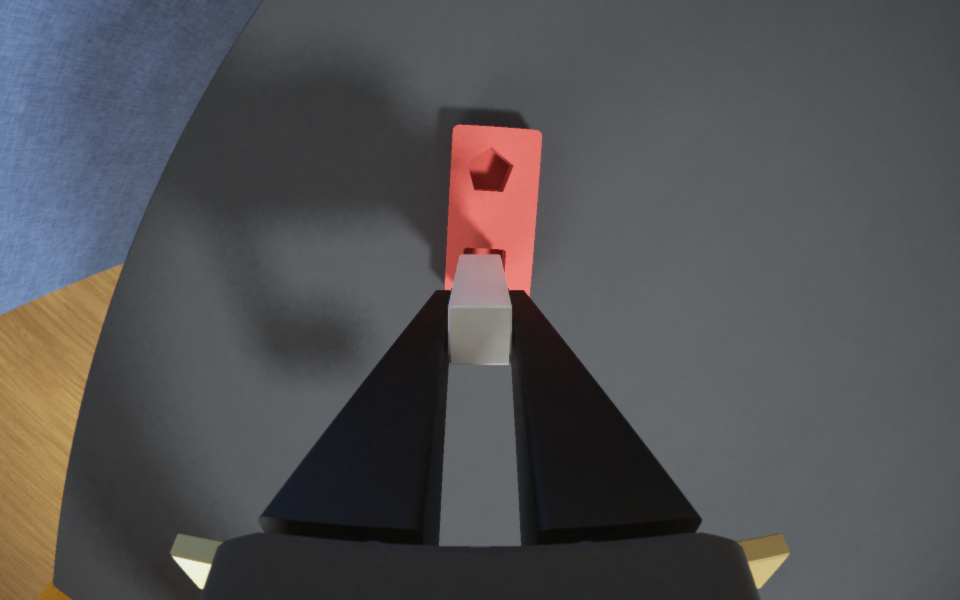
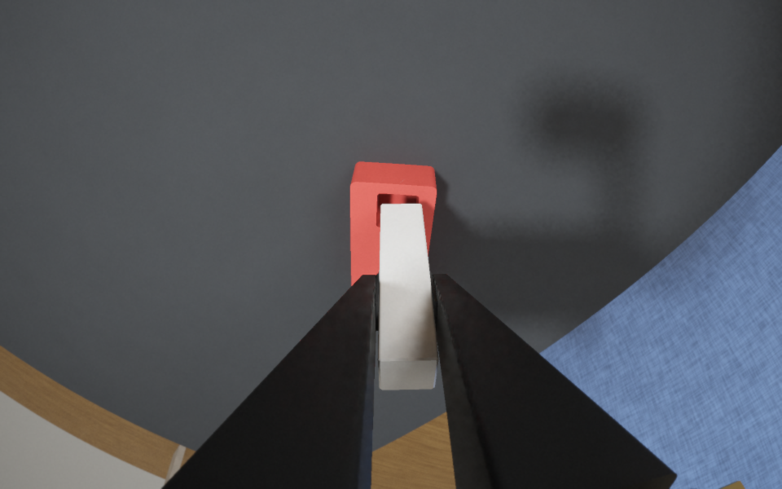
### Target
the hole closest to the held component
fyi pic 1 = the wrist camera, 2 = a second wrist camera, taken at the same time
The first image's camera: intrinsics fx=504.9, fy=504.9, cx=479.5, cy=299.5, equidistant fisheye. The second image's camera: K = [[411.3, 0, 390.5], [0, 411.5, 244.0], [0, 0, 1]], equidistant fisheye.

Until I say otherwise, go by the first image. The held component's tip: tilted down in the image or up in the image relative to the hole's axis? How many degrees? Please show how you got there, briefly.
Tip at (479, 274)
50 mm back along its center line: (479, 306)
If it were straight, that would be at (486, 307)
The difference has a component of 1.3 px up in the image
At about 2.86 px/mm, that's 1.3 / 2.86 = 0.5 mm
Its back end leans asin(0.5 / 50) = 1° that way, so its tip points down in the image
=> 1° down
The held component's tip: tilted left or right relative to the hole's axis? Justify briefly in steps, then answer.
Tip at (479, 274)
50 mm back along its center line: (479, 306)
If it were straight, that would be at (486, 307)
The difference has a component of 6.8 px left
At about 2.98 px/mm, that's 6.8 / 2.98 = 2.3 mm
Its back end leans asin(2.3 / 50) = 3° that way, so its tip points right
=> right
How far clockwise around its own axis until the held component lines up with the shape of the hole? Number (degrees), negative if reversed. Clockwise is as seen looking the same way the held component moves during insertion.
3
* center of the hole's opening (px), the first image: (483, 269)
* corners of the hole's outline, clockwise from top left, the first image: (463, 247), (506, 249), (503, 290), (461, 288)
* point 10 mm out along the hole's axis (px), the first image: (485, 274)
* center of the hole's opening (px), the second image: (397, 211)
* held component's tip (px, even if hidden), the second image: (401, 219)
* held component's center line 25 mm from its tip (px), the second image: (402, 256)
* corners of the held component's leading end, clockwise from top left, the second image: (382, 204), (420, 204), (419, 234), (383, 234)
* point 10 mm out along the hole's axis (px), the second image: (396, 224)
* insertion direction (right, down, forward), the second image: [0.04, -0.63, 0.78]
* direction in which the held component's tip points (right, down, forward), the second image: [-0.01, -0.63, 0.77]
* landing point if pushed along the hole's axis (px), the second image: (401, 210)
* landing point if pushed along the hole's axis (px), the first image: (479, 271)
